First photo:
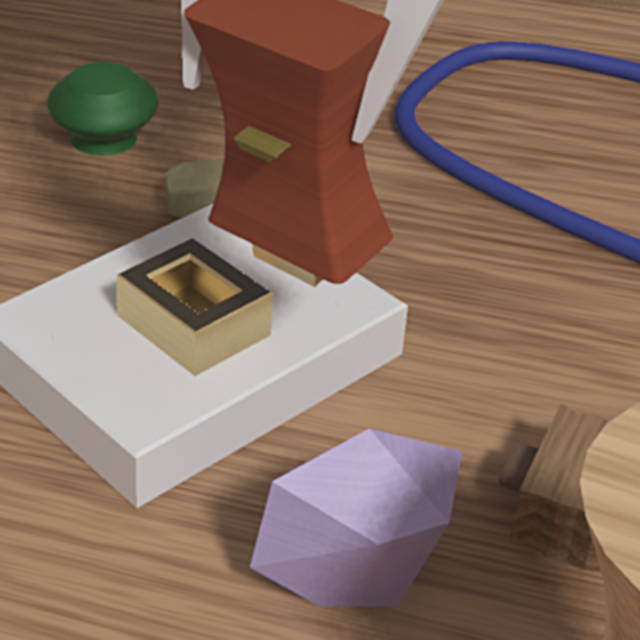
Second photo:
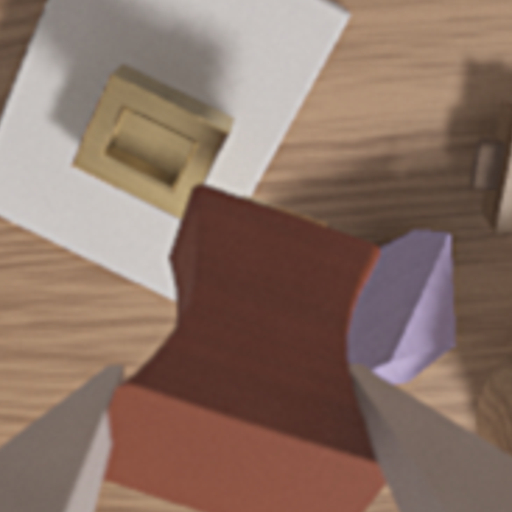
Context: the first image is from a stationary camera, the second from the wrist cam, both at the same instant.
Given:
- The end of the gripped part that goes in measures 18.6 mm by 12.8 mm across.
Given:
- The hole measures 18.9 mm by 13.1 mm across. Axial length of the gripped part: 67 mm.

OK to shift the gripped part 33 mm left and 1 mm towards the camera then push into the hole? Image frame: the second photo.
No. Tilt the gripped part's back end 8 deg towards the camera, pivoting on its tip. Twist it 8 deg clockwise, as seen from its back end. Then make that move, and push it straight in.
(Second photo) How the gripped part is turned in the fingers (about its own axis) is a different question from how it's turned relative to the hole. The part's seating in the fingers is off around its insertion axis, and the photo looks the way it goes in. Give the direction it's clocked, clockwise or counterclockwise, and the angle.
clockwise, 17°
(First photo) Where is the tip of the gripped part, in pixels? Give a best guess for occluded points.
(301, 258)
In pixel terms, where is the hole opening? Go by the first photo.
(194, 282)
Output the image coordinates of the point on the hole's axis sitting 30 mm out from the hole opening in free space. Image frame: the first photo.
(195, 185)
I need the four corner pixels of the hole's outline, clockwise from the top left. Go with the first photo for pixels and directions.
(151, 275), (189, 256), (237, 290), (198, 310)
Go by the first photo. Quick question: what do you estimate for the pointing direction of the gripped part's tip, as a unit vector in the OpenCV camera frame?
[0.14, 0.74, 0.66]
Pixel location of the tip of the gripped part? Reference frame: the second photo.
(276, 232)
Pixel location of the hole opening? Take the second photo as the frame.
(148, 149)
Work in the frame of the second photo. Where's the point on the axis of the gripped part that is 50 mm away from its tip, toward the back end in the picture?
(250, 393)
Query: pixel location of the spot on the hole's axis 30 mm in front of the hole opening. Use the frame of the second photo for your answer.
(122, 192)
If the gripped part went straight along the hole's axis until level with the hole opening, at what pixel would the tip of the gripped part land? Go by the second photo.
(277, 193)
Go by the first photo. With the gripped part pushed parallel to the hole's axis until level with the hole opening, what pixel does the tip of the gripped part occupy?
(295, 337)
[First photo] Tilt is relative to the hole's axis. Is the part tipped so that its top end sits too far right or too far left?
left
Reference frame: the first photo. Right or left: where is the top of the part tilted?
left
